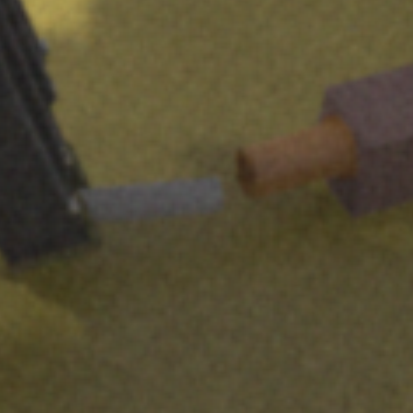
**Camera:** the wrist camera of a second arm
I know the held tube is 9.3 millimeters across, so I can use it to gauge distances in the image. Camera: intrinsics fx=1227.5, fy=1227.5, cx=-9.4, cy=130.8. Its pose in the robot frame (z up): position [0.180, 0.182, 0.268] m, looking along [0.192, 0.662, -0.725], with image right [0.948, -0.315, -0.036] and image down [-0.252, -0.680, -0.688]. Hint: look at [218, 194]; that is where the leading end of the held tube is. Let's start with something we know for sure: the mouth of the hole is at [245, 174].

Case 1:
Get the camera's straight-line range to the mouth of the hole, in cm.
33.9 cm
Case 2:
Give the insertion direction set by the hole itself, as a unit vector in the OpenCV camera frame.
[0.95, -0.25, 0.19]
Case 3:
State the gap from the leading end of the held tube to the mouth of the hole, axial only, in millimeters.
9.9 mm
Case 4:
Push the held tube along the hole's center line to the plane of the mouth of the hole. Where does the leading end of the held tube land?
[251, 185]
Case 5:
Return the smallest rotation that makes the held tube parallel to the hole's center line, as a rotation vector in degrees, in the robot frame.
[0, -1, 13]
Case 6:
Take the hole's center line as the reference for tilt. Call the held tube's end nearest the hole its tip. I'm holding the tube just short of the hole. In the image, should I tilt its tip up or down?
Up
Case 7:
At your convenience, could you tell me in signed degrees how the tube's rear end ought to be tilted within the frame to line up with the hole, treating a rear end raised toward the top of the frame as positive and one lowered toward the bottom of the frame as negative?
-11°
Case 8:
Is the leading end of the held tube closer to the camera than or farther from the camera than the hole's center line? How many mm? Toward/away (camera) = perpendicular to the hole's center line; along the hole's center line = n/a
Can't tell exactly from this view: somewhere between 10.0 mm closer and 1.0 mm farther. I'd look again from closer, or from another side.
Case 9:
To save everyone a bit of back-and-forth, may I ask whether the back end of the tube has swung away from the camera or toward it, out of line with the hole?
Away
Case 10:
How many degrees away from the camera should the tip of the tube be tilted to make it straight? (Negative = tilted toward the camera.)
7°
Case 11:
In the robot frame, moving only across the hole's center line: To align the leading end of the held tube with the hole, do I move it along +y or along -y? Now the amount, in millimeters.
+y, 3.8 mm
